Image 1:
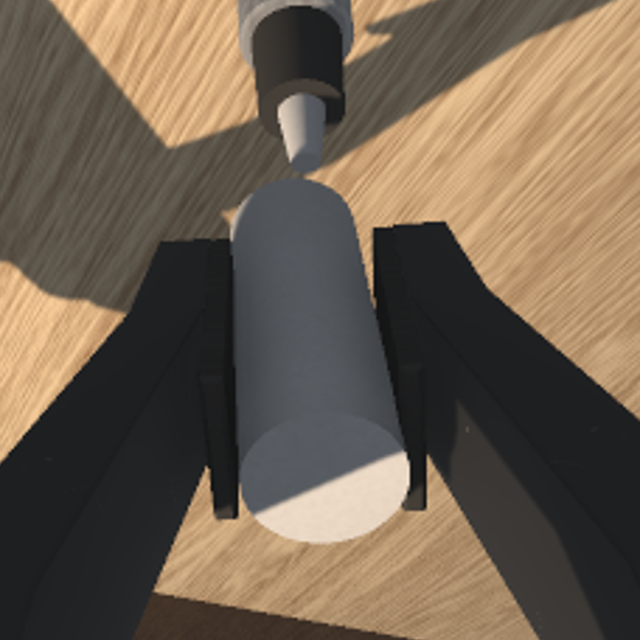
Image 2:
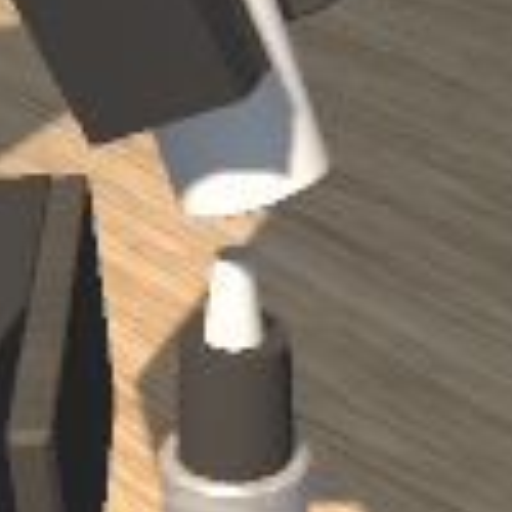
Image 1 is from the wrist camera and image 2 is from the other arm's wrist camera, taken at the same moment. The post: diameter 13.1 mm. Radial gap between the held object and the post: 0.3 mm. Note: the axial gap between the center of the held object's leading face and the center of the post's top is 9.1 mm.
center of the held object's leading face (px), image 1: [292, 233]
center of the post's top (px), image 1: [305, 163]
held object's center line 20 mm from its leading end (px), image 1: [303, 317]
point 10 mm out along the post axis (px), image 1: [309, 220]
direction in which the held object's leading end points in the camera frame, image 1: [0.02, -0.53, 0.85]
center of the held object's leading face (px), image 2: [255, 188]
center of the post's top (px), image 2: [234, 253]
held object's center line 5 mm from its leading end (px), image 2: [240, 142]
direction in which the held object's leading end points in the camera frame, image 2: [0.34, 0.90, 0.28]
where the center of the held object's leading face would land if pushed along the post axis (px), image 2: [255, 268]
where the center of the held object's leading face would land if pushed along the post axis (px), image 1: [289, 181]
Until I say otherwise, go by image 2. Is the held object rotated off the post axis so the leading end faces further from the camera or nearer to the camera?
nearer
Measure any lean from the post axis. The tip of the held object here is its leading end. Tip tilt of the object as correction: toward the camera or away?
As correction, the tip should be tilted 9° away from the camera.
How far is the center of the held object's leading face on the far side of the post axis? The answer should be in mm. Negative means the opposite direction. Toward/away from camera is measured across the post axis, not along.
-3.3
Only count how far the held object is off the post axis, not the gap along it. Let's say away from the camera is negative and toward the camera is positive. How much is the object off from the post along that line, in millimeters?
+3.3 mm
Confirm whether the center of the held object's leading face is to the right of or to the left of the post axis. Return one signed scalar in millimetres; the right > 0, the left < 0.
2.3
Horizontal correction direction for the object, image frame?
left
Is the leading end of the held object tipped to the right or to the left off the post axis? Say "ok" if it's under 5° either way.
right
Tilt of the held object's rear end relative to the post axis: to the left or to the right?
left
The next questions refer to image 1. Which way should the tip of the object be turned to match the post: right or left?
Right
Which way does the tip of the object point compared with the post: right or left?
Left
